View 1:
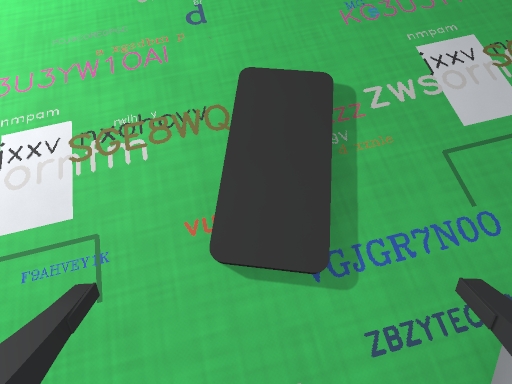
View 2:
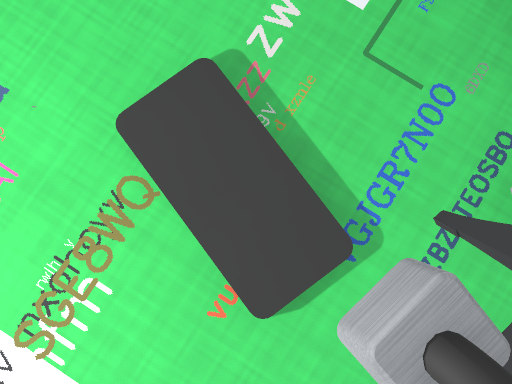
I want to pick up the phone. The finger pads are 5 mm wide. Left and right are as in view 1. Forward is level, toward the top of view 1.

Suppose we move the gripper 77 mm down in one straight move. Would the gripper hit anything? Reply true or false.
false
